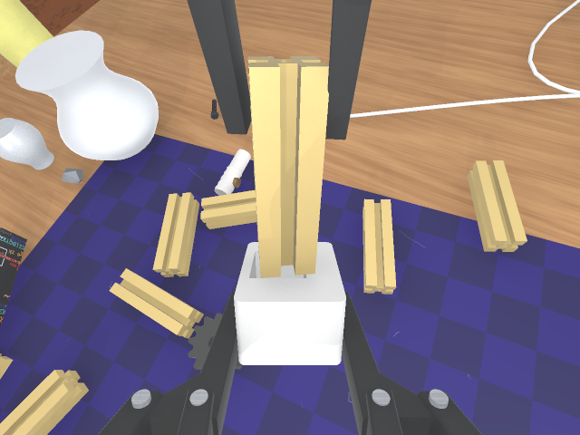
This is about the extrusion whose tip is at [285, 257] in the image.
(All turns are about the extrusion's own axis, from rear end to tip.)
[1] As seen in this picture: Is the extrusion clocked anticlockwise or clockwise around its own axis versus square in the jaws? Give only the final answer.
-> anticlockwise
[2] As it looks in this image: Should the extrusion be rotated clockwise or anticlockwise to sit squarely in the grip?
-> clockwise
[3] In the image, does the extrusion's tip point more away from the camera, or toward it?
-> away
